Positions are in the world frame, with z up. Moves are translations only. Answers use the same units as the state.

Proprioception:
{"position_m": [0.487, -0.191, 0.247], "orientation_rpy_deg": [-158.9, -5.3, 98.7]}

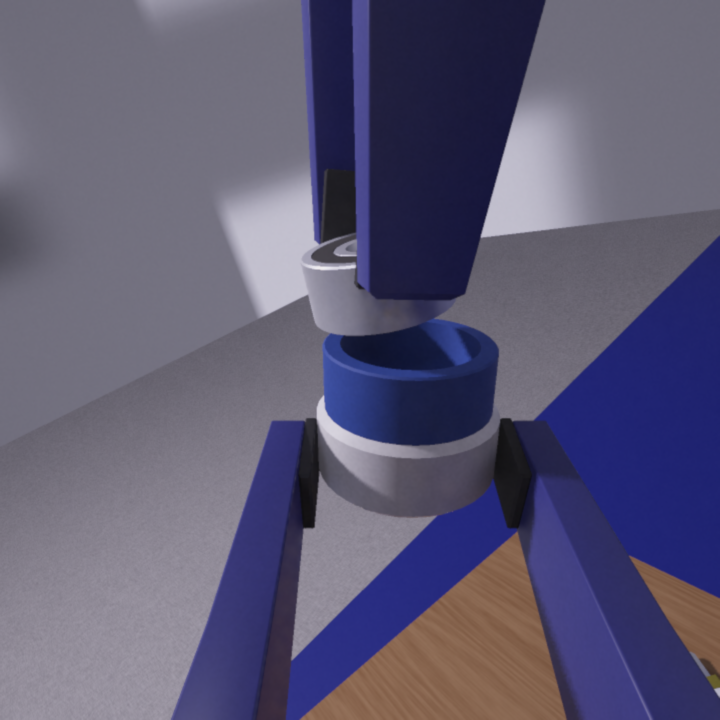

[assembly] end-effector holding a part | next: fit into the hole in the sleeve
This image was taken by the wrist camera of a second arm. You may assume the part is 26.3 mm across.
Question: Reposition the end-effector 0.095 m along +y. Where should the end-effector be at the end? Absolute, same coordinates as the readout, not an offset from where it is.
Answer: [0.487, -0.096, 0.247]
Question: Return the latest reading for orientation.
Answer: [-158.9, -5.3, 98.7]
